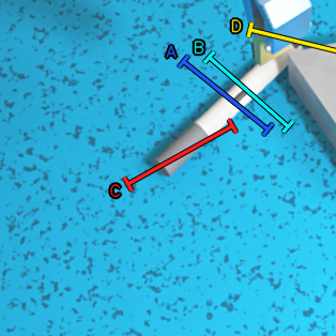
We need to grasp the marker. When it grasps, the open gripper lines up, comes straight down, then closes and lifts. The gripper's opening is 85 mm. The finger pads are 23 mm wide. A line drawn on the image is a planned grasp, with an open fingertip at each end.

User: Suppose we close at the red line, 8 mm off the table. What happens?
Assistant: A finger hits the marker on the way in.
